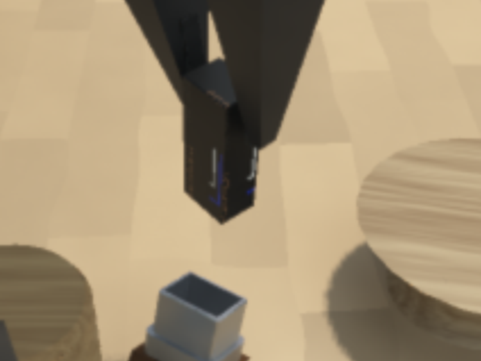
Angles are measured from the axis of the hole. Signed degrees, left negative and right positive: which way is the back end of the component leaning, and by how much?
-6.4°
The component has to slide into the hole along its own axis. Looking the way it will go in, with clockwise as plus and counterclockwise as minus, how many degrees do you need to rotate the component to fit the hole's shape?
-15.7°
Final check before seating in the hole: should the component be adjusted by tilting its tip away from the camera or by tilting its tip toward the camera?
It should be adjusted by tilting its tip 20.1° toward the camera.
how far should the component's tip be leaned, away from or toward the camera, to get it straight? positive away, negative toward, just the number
-20.1°
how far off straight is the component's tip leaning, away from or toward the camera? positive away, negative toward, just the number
+20.1°
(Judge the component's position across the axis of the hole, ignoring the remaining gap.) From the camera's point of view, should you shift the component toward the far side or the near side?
The near side
